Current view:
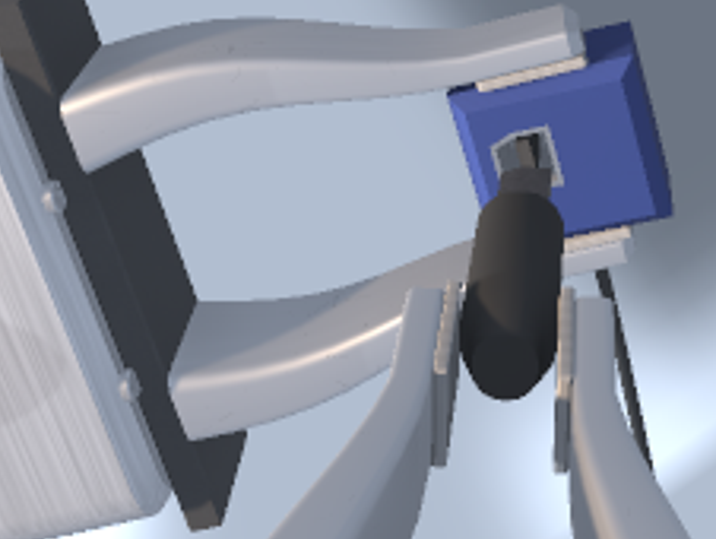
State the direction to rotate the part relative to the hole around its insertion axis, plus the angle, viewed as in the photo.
counterclockwise, 17°
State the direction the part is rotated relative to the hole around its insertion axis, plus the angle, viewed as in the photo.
clockwise, 17°
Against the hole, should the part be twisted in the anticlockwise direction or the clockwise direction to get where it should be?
anticlockwise
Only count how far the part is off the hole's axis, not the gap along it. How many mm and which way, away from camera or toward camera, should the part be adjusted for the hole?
2 mm away from the camera.
